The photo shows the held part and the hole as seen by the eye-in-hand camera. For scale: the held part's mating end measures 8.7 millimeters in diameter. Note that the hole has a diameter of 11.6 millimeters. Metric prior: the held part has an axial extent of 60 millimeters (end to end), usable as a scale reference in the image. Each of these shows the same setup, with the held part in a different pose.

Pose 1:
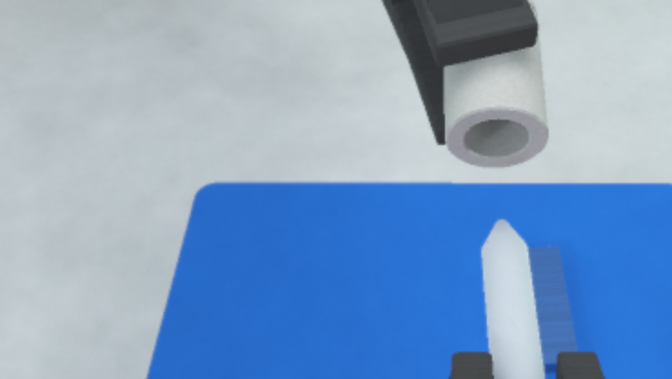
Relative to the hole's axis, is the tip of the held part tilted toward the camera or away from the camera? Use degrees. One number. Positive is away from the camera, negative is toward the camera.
+17
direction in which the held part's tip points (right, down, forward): [-0.06, -0.61, 0.79]

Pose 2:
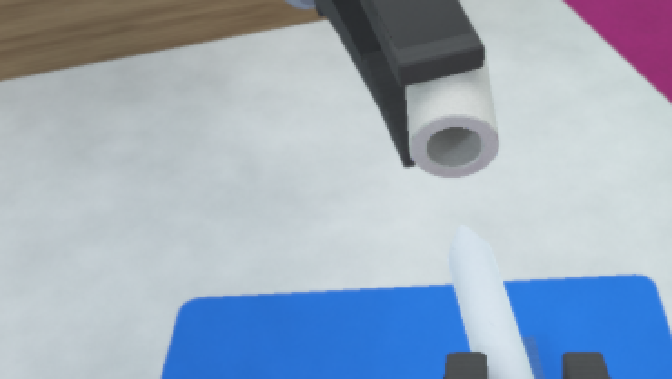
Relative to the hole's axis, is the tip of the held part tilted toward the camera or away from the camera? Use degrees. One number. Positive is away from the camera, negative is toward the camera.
+9
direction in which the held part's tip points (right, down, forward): [-0.21, -0.59, 0.78]

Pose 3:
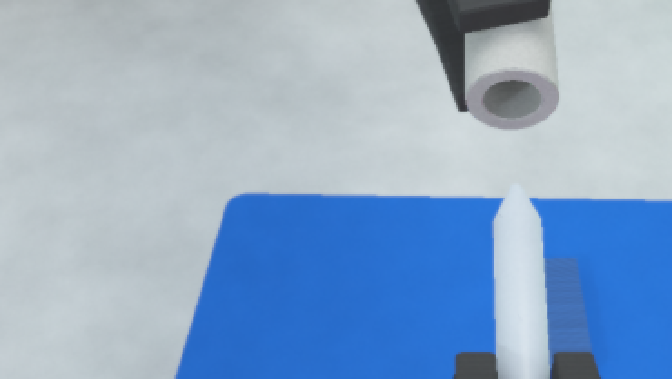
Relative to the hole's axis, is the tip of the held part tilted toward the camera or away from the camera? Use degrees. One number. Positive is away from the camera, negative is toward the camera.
0
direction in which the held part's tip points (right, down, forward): [-0.01, -0.79, 0.61]

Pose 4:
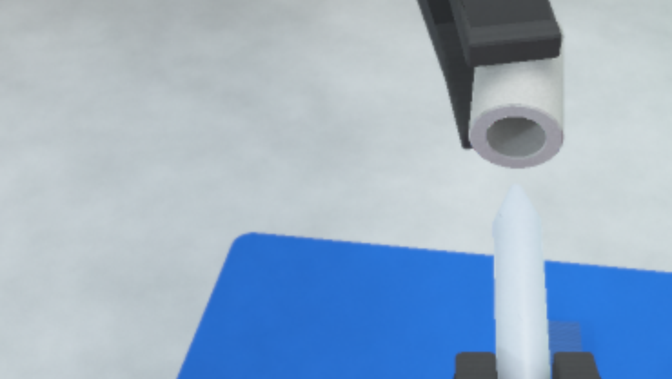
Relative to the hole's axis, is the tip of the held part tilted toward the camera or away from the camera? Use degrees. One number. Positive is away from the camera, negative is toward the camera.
-4
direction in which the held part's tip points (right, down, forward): [-0.01, -0.79, 0.61]
